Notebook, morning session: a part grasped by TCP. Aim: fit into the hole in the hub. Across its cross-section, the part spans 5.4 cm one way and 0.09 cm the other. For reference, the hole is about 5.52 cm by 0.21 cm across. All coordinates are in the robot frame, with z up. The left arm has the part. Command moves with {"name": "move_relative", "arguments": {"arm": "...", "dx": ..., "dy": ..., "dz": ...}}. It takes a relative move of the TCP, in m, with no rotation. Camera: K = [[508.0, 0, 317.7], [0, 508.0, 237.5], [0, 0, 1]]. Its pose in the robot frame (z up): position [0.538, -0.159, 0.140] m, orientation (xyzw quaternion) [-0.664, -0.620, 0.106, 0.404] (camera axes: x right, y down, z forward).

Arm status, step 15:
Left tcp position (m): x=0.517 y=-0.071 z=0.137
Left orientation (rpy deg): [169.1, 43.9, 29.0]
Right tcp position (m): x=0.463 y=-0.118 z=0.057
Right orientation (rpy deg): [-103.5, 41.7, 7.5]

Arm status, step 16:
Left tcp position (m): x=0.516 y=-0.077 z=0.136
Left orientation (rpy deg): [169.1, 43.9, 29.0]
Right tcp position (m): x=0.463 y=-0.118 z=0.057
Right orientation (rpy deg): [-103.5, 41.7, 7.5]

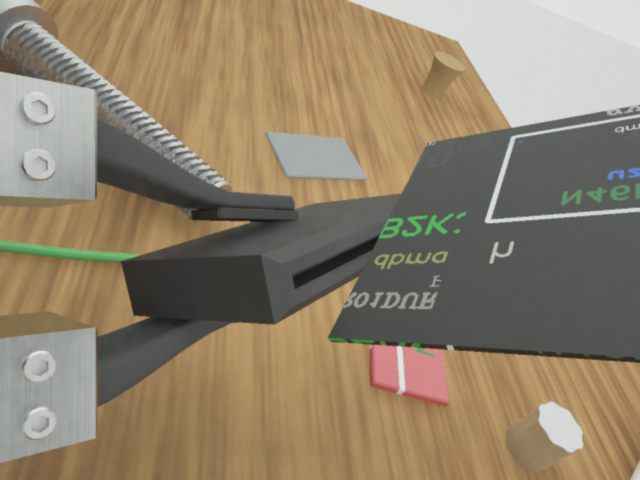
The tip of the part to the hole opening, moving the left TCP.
{"name": "move_relative", "arguments": {"arm": "left", "dx": -0.004, "dy": 0.004, "dz": -0.009}}
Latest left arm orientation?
[169.1, 43.9, 29.0]
